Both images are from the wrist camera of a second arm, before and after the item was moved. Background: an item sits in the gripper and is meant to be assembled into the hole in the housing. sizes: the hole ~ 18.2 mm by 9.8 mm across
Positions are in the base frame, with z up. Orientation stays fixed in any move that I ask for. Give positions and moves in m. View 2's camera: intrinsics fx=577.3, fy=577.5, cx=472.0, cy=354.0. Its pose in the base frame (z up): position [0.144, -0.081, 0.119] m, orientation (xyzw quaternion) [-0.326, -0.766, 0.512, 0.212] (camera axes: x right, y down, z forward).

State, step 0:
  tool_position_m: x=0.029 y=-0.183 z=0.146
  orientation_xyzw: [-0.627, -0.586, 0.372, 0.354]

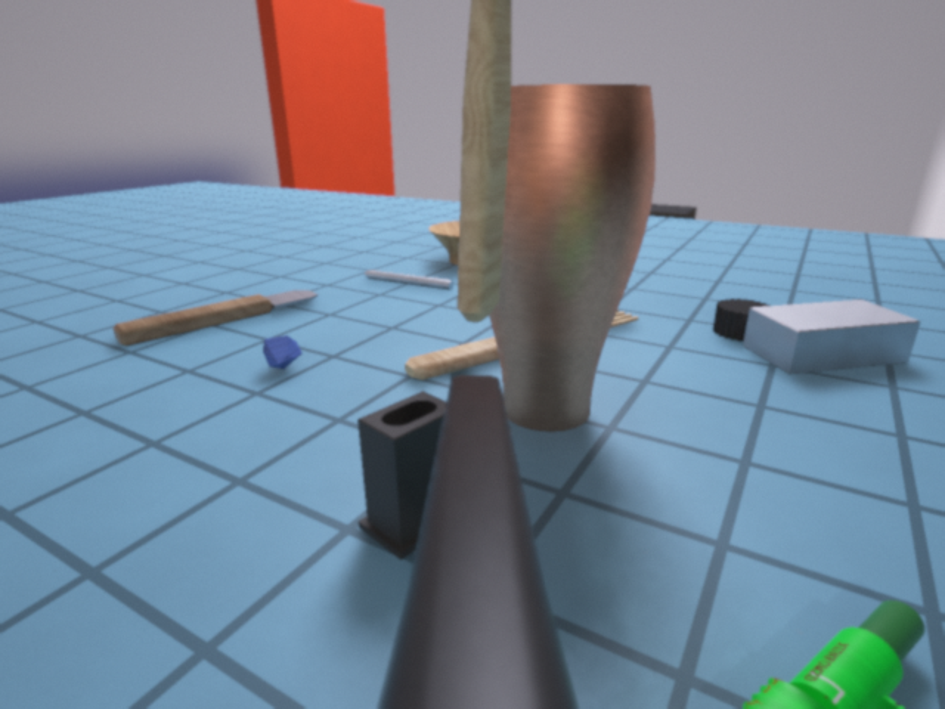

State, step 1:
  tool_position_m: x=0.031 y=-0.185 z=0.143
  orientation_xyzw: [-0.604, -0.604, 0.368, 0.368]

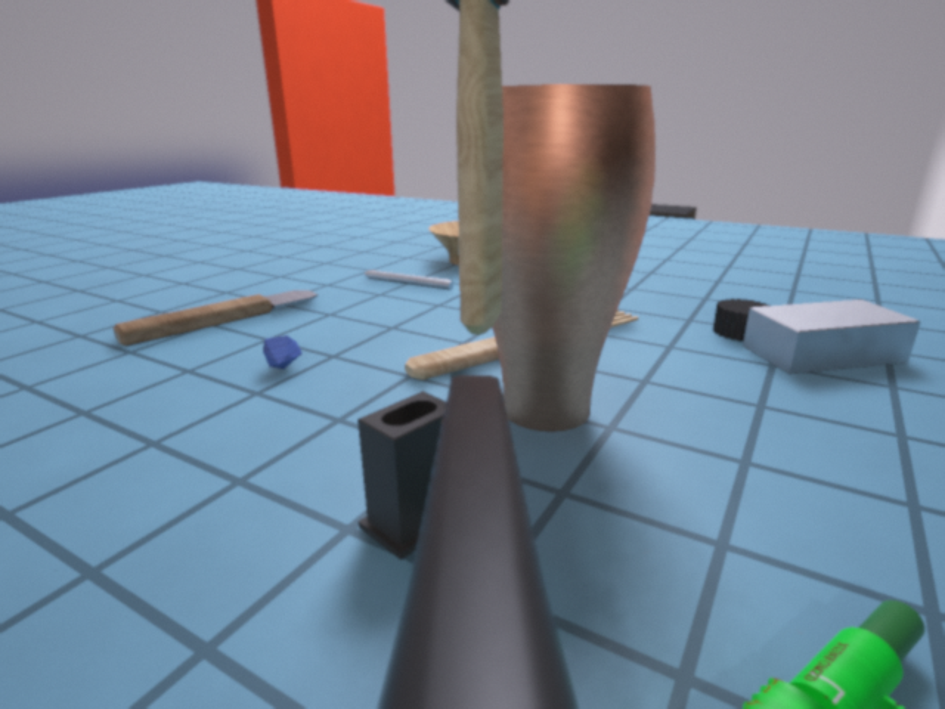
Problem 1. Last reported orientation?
[-0.604, -0.604, 0.368, 0.368]

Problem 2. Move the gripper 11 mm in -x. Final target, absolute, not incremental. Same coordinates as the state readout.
x=0.020 y=-0.185 z=0.143
